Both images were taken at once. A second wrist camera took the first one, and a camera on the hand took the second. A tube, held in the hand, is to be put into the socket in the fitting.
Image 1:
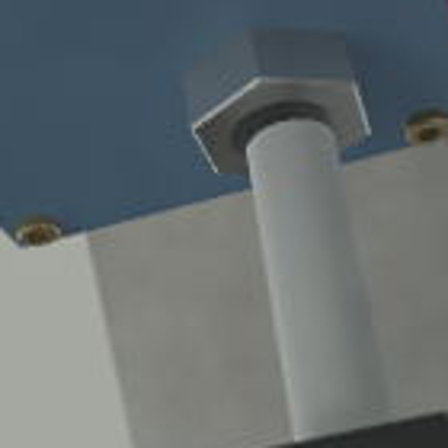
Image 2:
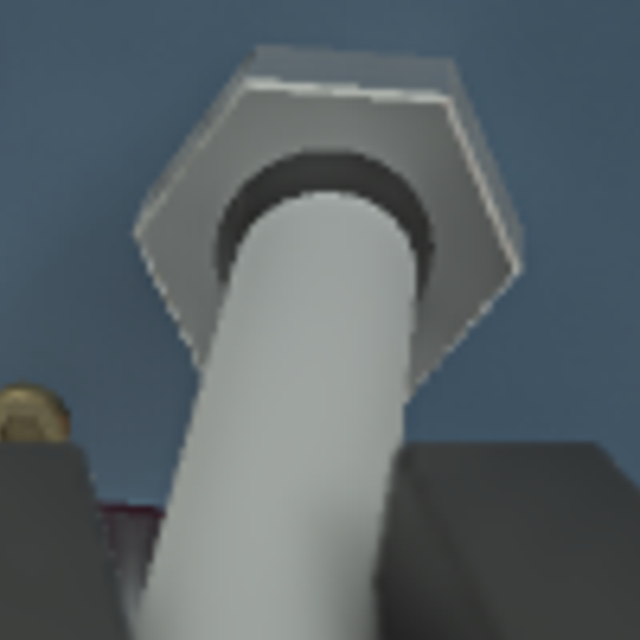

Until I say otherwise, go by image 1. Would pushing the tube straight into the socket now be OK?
Yes. It's lined up and straight, so slide it straight in.
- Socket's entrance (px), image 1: (282, 132)
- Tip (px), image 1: (290, 145)
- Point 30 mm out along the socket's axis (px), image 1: (322, 346)
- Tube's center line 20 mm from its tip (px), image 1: (317, 285)
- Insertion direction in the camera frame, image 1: [-0.12, -0.88, 0.45]
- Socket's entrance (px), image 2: (322, 253)
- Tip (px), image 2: (323, 279)
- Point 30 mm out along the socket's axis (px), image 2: (283, 454)
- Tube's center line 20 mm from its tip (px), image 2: (299, 409)
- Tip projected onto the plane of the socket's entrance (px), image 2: (326, 265)
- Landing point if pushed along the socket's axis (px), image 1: (287, 129)
